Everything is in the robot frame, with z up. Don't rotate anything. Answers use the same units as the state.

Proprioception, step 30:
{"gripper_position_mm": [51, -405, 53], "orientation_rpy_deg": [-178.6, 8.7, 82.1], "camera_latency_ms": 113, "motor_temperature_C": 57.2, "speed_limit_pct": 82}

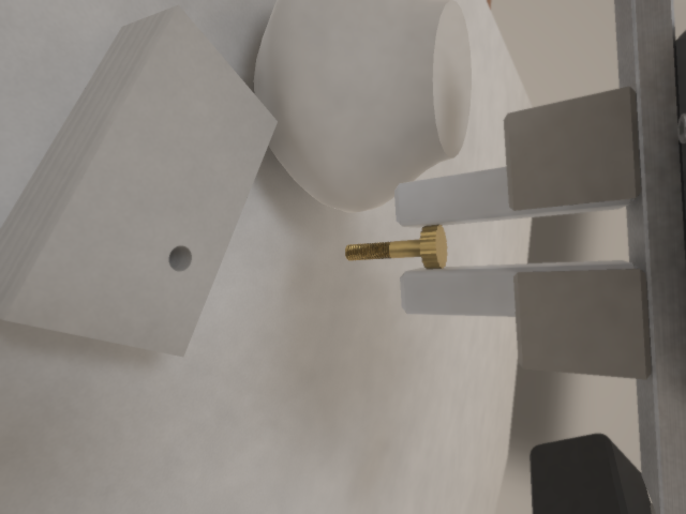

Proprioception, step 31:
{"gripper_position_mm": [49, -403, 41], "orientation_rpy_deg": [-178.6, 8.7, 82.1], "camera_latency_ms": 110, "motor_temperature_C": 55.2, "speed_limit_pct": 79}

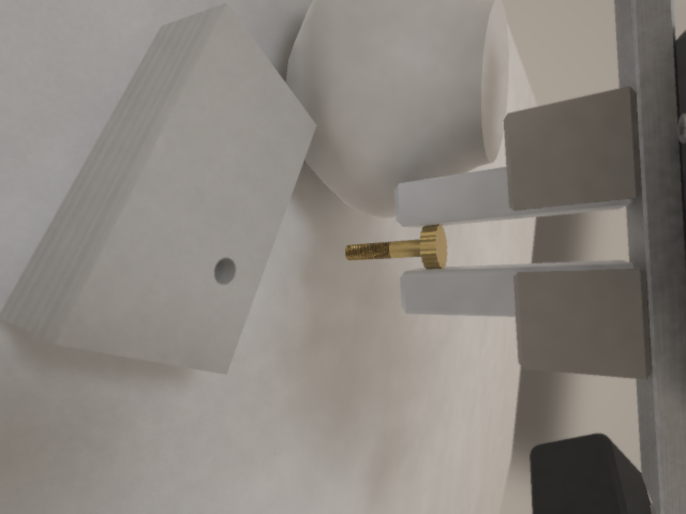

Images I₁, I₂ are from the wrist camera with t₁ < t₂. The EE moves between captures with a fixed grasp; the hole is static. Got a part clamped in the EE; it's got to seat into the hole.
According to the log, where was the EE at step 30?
[51, -405, 53]
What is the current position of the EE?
[49, -403, 41]
